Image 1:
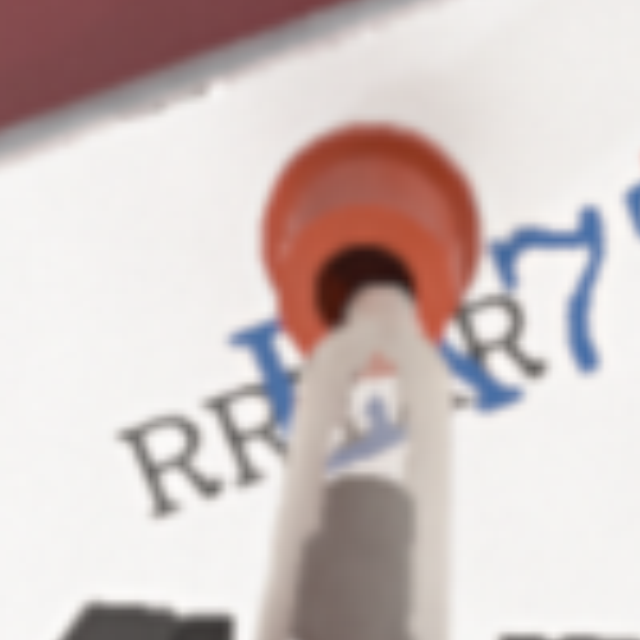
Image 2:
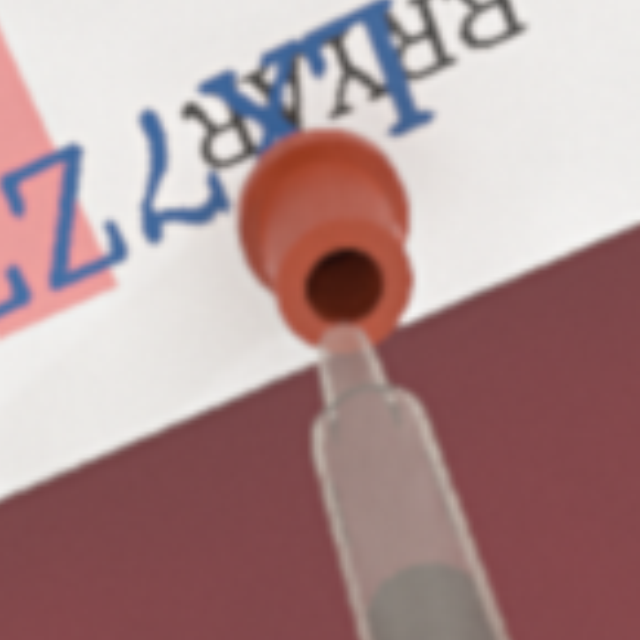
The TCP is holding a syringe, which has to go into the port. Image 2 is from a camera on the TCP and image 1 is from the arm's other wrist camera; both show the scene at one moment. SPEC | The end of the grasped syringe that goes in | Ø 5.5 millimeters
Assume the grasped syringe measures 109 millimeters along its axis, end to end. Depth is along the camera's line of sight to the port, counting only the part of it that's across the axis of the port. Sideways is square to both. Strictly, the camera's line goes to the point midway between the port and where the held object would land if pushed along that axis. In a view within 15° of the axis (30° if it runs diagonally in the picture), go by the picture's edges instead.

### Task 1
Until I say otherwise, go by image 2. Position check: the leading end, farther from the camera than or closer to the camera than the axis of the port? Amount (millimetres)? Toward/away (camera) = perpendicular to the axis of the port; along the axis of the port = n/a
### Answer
farther, 0.7 mm
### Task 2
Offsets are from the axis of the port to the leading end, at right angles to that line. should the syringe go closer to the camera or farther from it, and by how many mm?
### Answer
closer to the camera, 0.7 mm
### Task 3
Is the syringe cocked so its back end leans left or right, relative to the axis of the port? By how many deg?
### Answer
0 degrees
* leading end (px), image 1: (383, 319)
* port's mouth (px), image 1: (364, 293)
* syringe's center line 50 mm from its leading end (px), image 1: (359, 559)
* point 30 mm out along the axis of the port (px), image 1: (351, 410)
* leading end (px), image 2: (343, 350)
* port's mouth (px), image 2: (344, 286)
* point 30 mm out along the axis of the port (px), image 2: (387, 419)
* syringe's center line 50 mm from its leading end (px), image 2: (428, 625)
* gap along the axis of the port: 12.1 mm
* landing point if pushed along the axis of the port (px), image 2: (327, 300)
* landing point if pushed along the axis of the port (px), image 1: (386, 277)
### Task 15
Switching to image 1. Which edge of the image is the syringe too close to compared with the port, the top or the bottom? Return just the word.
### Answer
top
